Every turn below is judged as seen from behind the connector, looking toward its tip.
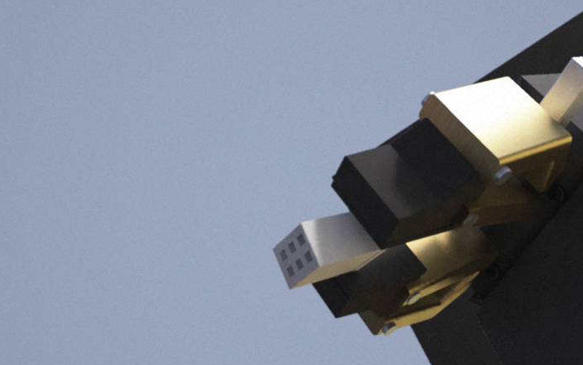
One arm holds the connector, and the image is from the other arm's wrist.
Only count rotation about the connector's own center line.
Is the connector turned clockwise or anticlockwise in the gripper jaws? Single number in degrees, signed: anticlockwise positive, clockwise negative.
17.2
